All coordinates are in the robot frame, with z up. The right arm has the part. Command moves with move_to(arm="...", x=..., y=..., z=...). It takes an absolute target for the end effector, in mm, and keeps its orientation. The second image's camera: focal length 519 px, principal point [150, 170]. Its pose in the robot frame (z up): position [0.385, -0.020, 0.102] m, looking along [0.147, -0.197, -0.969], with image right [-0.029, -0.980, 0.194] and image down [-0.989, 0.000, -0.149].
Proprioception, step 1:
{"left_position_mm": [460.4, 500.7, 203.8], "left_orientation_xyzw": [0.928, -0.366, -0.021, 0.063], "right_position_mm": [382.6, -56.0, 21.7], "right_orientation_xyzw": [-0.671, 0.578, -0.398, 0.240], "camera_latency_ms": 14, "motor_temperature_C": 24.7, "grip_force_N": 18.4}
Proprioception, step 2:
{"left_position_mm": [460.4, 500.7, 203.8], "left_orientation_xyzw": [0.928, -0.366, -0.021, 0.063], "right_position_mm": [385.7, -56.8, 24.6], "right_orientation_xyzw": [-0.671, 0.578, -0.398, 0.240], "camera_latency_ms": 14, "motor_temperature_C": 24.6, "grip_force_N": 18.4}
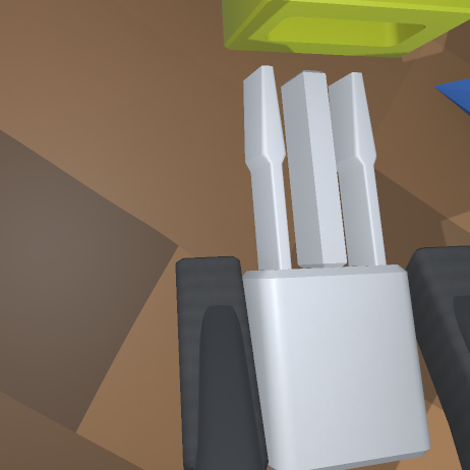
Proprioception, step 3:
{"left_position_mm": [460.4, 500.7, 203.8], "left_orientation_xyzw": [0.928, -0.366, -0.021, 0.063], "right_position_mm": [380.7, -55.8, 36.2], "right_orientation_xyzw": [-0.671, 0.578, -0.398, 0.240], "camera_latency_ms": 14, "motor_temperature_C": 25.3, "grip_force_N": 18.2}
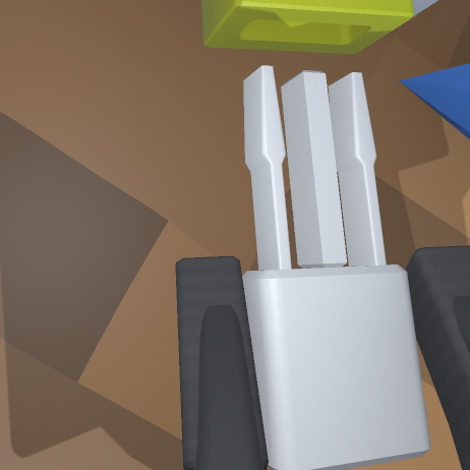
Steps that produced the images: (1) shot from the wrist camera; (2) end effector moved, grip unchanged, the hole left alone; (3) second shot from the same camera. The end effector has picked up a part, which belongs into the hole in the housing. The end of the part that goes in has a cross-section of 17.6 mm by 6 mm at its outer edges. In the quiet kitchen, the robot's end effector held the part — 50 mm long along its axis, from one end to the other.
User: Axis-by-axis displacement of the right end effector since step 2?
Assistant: [-5.0, 1.0, 11.6]
